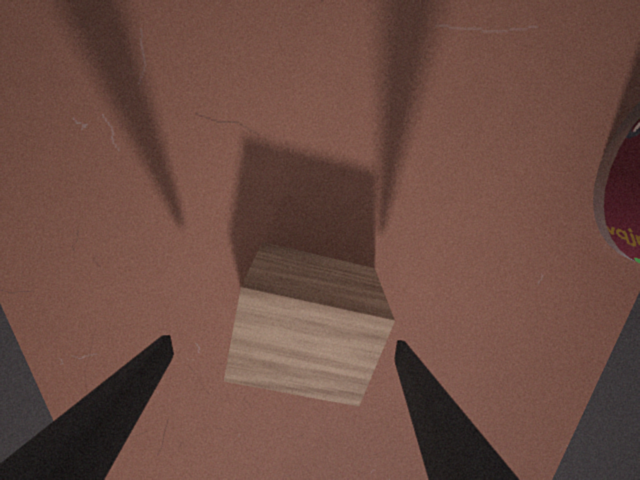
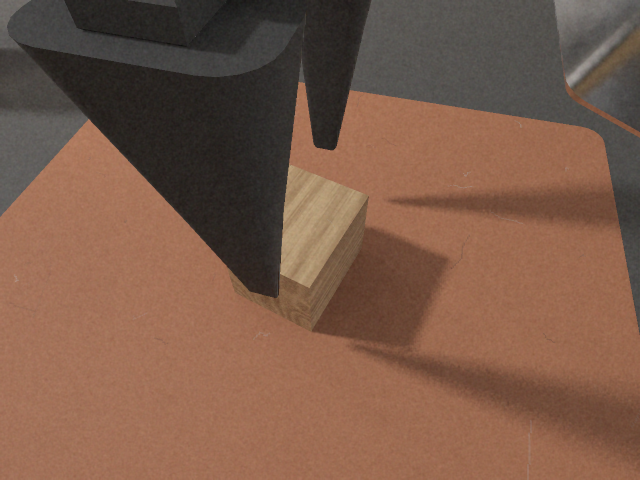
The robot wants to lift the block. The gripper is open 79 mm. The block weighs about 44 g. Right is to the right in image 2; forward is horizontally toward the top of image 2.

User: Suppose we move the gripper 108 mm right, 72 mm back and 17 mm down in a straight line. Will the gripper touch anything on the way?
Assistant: No
